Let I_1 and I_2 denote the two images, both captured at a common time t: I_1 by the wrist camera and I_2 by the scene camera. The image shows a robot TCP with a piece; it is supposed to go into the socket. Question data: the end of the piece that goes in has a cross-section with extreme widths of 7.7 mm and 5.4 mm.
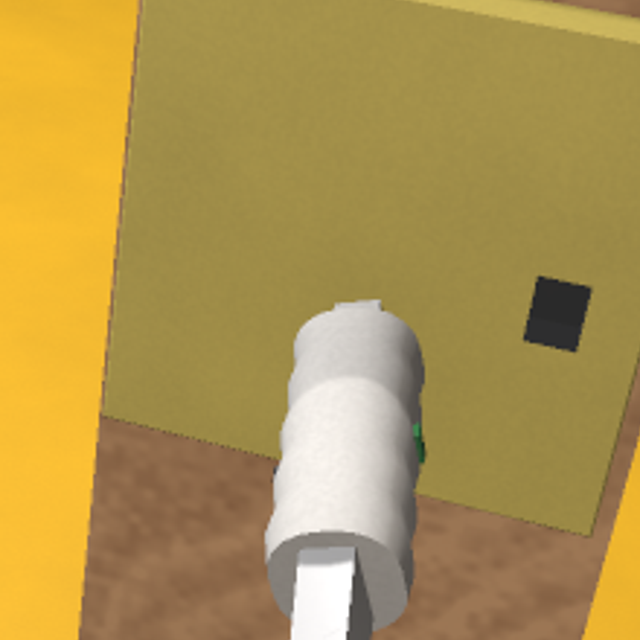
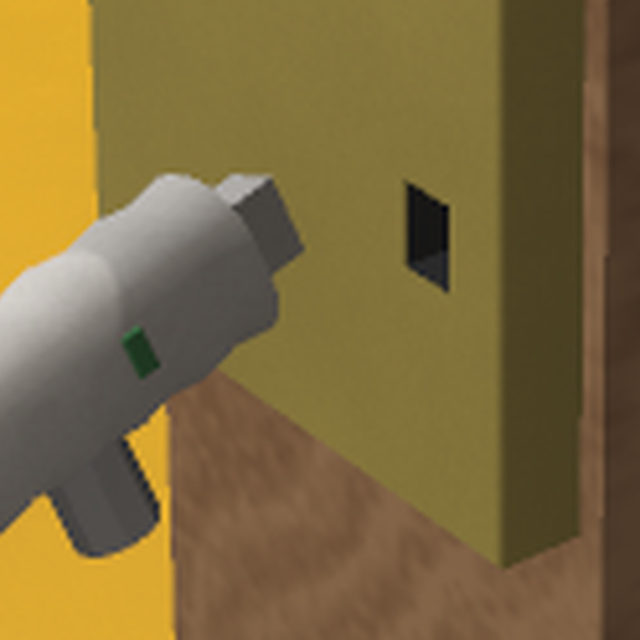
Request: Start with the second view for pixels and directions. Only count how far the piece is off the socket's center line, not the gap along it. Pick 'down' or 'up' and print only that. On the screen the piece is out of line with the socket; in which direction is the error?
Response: up
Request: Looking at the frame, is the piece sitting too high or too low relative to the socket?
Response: Too high
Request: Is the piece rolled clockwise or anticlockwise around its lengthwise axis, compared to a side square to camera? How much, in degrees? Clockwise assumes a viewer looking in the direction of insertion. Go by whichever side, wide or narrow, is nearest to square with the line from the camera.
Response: 24 degrees clockwise
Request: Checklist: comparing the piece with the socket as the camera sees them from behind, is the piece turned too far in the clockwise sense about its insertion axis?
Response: No
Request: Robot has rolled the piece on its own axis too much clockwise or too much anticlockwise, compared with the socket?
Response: anticlockwise
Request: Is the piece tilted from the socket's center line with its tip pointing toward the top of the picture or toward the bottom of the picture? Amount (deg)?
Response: 15 degrees up
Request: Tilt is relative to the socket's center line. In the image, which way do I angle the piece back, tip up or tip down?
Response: Tip down
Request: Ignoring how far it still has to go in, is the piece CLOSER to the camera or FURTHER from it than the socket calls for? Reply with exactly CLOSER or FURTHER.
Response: FURTHER
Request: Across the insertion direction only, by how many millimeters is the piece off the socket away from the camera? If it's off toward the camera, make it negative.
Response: +21.3 mm
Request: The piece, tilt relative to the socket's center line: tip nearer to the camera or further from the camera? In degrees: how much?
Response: 1 degree further
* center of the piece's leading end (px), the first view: (363, 325)
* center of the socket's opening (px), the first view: (557, 314)
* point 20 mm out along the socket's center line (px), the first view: (541, 395)
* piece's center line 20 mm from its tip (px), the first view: (351, 442)
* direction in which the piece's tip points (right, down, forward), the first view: [0.14, -0.63, 0.77]
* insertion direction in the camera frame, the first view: [0.27, -0.42, 0.87]
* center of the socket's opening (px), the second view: (426, 236)
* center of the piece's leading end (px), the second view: (270, 211)
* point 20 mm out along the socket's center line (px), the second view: (222, 312)
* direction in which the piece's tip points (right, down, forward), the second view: [0.58, -0.46, 0.68]
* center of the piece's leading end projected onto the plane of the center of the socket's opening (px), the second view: (282, 207)
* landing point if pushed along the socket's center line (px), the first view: (365, 321)
